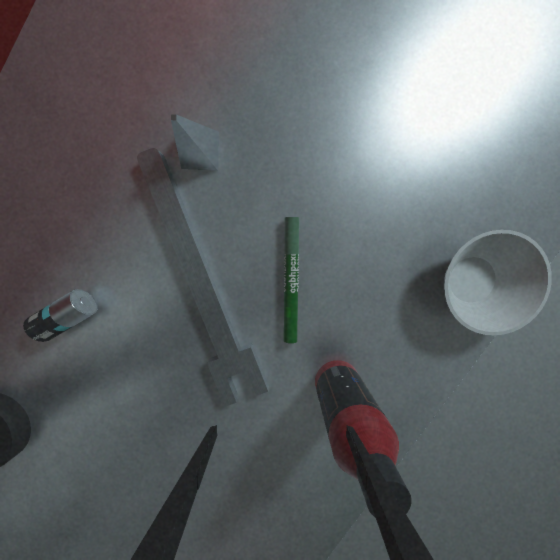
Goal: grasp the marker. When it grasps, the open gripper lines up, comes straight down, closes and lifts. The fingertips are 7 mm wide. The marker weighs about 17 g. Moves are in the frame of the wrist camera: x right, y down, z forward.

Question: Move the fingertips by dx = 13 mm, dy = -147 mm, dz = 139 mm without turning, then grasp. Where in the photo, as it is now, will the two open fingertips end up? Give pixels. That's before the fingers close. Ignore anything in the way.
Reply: (259, 224) and (326, 224)

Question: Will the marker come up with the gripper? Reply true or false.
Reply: true

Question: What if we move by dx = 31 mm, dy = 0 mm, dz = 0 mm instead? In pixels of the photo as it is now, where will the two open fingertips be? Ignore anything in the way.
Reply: (270, 430) and (399, 430)

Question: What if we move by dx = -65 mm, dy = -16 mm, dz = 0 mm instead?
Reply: (104, 401) and (232, 401)

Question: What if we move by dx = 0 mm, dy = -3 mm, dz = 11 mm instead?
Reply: (221, 414) and (341, 414)

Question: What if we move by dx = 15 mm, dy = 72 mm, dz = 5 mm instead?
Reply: (244, 548) and (370, 548)
